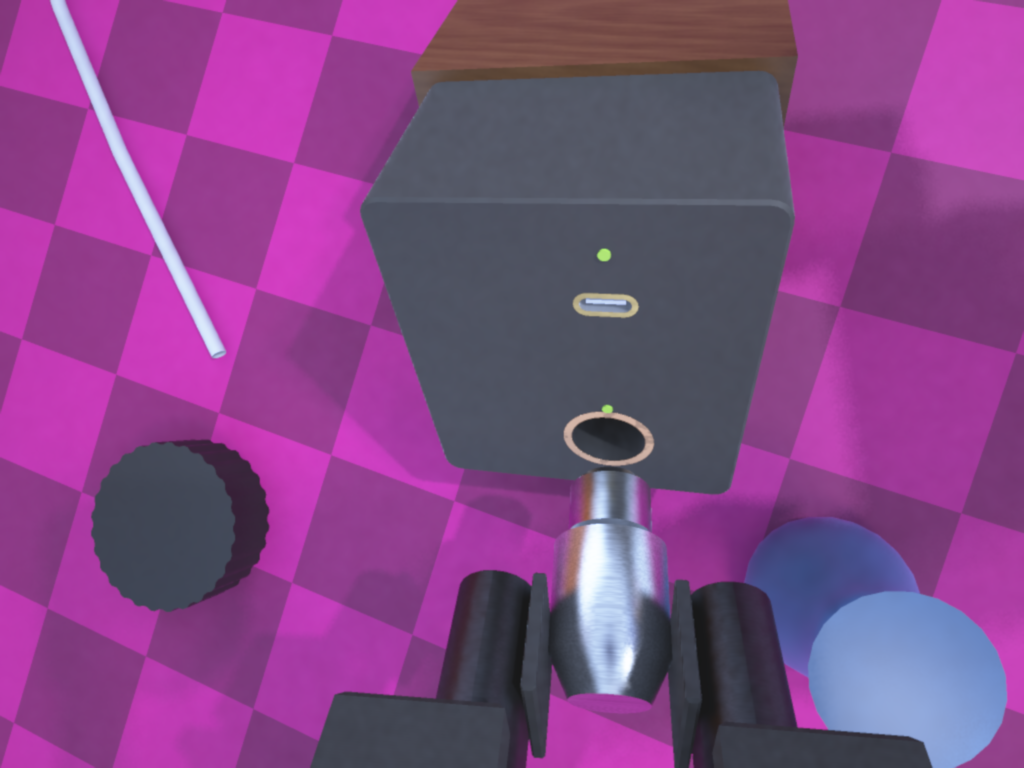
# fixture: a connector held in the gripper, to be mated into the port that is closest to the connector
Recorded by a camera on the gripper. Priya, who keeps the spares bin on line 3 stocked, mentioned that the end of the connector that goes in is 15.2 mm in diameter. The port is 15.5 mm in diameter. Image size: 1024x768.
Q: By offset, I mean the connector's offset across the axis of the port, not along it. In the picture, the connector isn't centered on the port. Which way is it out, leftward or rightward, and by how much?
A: Rightward, 1.4 mm

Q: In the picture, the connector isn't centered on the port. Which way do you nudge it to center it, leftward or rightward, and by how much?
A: Leftward, 1.4 mm

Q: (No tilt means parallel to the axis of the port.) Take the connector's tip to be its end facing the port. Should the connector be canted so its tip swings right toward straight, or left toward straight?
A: Right

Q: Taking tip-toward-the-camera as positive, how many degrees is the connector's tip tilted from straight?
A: 3 degrees

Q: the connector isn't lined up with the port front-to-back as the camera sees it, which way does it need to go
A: back, away from the camera
